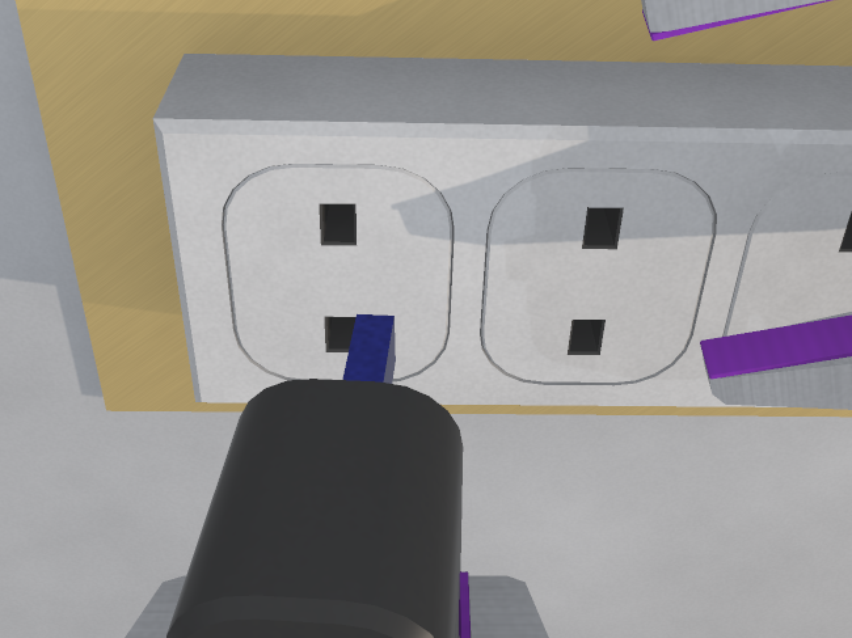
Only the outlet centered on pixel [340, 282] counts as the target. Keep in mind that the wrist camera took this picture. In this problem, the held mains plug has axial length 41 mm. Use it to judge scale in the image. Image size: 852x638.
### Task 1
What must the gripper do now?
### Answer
Swing the held mains plug's tail end 4.8° right, pivoting on its leading end. Move the held mains plug 7 mm left and 14 mm farther from the camera. Then slide it straight in.

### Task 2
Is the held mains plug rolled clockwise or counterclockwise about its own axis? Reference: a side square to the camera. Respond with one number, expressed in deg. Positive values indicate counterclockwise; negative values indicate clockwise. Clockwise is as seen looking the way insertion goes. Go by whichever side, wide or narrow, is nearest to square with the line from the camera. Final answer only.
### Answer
8.5

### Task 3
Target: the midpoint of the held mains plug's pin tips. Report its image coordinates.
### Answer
(380,409)

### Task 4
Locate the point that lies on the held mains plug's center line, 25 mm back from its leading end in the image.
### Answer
(347,608)

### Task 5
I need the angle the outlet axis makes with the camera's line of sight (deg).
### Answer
39.4°

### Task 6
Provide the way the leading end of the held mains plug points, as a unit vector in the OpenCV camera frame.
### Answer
[0.07, -0.50, 0.86]

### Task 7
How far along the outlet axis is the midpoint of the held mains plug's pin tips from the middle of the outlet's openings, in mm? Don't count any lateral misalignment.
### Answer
40 mm
